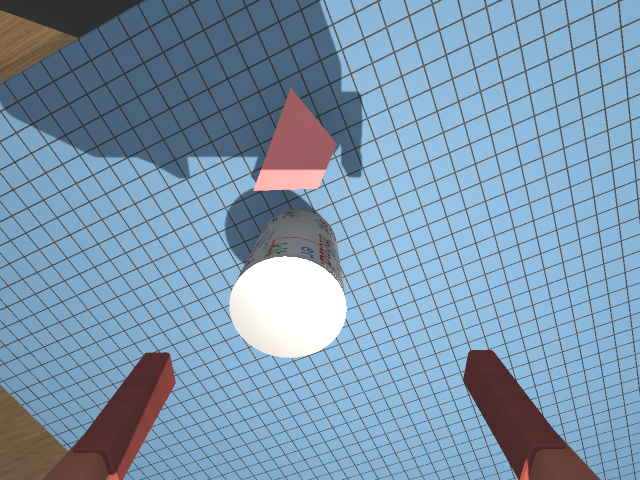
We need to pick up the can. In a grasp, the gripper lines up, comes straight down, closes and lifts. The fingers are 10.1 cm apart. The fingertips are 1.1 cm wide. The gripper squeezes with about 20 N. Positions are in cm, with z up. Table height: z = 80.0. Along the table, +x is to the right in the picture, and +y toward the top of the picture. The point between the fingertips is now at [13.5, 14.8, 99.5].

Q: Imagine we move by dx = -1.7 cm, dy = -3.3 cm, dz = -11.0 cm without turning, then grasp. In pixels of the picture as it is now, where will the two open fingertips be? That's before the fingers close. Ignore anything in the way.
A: [223, 293] and [366, 292]

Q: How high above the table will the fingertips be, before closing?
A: 8.5 cm

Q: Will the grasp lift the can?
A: Yes.

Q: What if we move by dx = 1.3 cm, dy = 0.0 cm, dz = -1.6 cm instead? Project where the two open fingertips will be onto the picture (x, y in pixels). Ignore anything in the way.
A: [223, 337] and [478, 336]

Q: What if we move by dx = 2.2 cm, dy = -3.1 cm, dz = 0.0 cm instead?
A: [243, 432] and [509, 430]

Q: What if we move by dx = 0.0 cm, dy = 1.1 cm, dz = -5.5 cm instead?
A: [217, 270] and [420, 269]
